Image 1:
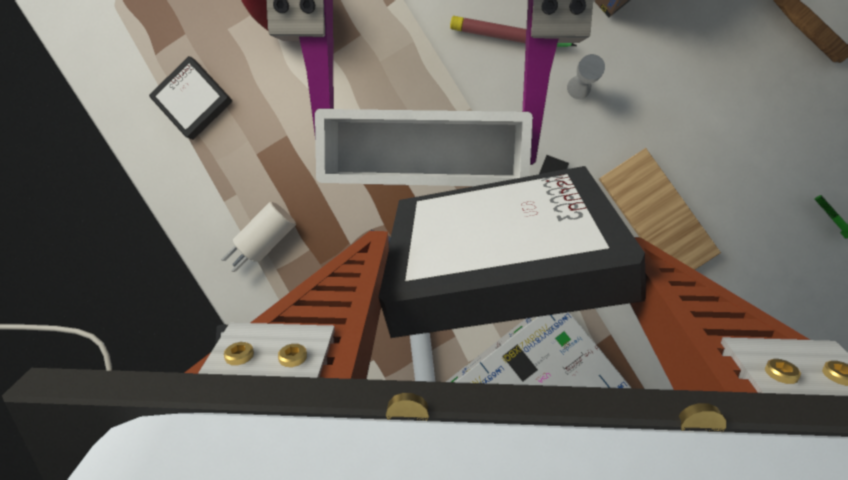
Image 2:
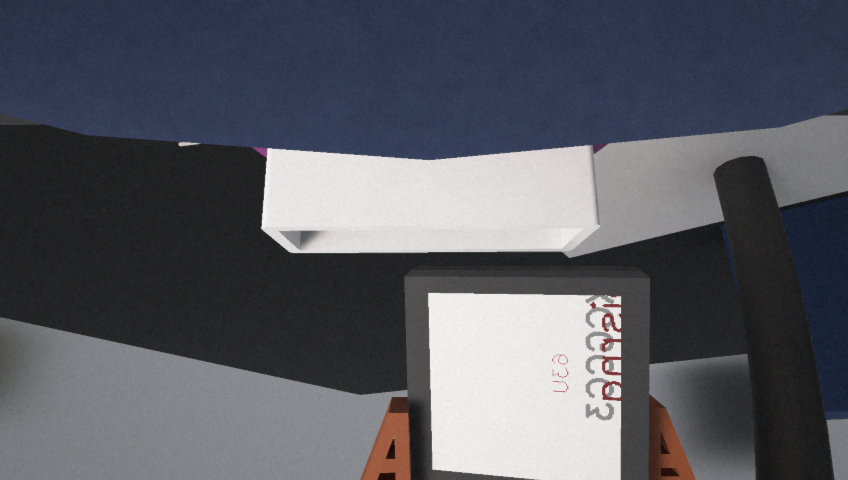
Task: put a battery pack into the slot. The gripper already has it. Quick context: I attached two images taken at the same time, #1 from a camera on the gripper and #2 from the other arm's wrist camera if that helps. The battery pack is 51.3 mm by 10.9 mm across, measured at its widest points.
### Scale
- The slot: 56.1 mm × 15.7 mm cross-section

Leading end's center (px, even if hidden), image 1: (492, 199)
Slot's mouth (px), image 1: (421, 148)
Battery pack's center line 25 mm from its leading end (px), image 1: (499, 240)
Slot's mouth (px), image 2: (430, 240)
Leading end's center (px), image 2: (521, 268)
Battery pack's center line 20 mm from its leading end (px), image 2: (522, 355)
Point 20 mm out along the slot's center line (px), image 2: (430, 342)
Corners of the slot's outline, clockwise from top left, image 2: (277, 230), (583, 228), (561, 248), (299, 250)
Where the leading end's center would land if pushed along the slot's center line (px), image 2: (520, 254)
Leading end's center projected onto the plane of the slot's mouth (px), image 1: (491, 198)

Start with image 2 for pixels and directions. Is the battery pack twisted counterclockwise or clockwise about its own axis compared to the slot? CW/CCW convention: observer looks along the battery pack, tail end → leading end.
Counterclockwise

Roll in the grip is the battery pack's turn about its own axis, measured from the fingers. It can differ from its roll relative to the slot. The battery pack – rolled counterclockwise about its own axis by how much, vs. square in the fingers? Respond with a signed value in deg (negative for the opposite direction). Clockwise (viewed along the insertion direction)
12

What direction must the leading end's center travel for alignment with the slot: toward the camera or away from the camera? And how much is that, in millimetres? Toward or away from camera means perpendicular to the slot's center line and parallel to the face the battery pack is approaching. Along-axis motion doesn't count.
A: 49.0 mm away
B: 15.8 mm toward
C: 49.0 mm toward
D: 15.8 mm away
B

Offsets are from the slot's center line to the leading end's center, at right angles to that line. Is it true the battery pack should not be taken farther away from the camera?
Yes

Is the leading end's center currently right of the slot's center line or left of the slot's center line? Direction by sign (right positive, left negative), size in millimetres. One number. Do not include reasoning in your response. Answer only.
18.9

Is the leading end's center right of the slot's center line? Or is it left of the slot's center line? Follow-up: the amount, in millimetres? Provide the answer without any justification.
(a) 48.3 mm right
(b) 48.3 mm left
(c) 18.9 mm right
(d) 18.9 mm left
c

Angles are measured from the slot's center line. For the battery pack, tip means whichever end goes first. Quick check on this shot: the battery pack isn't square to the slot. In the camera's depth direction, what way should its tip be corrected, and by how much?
Away from the camera, 18°

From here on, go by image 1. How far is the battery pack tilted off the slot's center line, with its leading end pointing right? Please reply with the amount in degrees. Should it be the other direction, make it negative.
-1
